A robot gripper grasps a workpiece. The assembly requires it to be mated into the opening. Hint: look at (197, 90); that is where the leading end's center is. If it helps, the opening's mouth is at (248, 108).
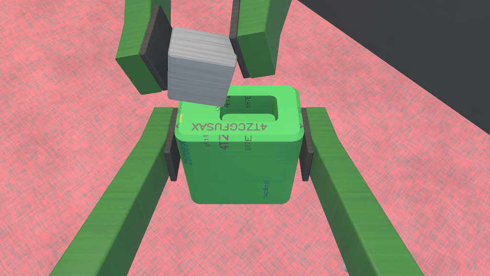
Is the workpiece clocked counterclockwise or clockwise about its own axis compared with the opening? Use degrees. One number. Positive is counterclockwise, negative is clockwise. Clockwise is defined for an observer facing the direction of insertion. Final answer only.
-2

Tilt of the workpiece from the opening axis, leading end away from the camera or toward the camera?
away

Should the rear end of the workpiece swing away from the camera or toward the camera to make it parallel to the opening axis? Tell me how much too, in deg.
14° away

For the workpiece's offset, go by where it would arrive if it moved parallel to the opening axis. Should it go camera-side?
No.

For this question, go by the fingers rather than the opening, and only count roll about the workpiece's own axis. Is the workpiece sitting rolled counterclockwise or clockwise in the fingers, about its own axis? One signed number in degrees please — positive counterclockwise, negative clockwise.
-3

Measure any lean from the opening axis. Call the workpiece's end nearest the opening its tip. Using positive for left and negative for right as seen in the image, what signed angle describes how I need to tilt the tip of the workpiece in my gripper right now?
-11°

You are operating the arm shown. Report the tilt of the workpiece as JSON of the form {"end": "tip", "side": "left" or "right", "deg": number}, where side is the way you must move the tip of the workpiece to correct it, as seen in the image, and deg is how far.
{"end": "tip", "side": "right", "deg": 11}

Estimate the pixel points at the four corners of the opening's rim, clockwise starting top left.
(220, 95), (276, 95), (278, 121), (219, 121)

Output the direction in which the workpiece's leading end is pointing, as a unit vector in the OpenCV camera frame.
[-0.20, 0.41, 0.89]

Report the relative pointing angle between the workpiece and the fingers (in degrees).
99

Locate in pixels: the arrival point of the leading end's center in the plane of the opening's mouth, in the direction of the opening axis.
(201, 113)

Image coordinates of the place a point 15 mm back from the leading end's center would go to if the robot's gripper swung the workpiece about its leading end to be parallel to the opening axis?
(192, 58)
